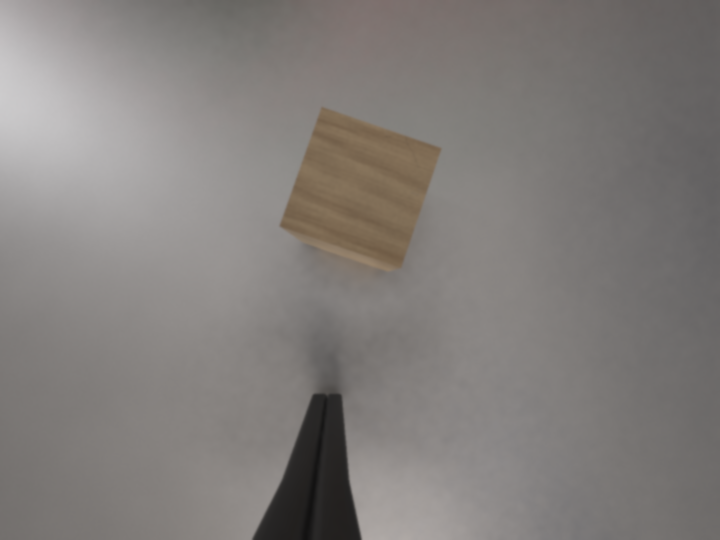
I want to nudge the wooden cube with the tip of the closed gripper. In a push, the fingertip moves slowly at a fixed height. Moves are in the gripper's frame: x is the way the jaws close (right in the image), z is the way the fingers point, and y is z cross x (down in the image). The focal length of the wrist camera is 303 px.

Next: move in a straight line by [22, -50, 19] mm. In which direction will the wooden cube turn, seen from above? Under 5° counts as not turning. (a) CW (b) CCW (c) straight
b
